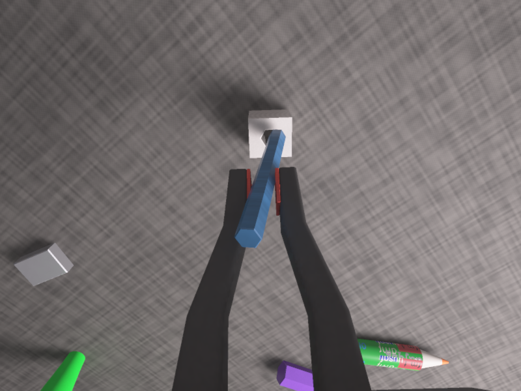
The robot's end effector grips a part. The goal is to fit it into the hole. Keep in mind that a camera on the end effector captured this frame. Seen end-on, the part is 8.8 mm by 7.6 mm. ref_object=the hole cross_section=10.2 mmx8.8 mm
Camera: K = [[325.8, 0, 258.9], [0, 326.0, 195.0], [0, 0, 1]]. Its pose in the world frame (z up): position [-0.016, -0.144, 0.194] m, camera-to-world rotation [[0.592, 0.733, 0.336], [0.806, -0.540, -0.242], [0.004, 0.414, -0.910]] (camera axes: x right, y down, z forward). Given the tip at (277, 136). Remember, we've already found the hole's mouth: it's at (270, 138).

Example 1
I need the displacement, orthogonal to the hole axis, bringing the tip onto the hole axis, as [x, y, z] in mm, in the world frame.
[-0.3, -4.0, 0.0]
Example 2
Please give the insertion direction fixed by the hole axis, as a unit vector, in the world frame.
[0.00, 0.00, -1.00]
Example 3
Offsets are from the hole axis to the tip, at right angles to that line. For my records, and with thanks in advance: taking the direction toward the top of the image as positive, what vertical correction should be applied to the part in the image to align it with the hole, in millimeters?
-2.1 mm
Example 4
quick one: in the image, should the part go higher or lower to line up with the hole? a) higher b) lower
b
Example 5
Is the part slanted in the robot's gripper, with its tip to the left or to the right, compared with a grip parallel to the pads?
Right
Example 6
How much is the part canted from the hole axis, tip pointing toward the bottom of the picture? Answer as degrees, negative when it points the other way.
-8
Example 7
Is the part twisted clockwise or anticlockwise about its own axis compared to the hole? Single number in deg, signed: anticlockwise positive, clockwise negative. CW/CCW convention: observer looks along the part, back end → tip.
0
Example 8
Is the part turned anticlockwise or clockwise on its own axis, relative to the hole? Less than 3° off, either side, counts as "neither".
neither
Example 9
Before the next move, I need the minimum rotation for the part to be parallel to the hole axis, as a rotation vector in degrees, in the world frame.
[-12, -1, 0]
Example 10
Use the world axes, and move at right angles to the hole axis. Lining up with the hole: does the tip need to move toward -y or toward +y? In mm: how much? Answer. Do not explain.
-y, 4.0 mm
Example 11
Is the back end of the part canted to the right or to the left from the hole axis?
Left
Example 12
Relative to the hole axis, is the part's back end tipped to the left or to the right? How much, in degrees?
Left, 9°
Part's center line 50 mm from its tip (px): (263, 184)
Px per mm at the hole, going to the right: 1.9
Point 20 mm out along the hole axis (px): (271, 148)
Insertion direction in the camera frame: [0.00, -0.41, 0.91]
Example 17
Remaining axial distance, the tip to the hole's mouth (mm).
Can't tell exactly when looking along the axis: probably 0 to 8 mm. A side view would settle it.
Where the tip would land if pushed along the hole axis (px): (277, 134)
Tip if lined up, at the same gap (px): (270, 140)
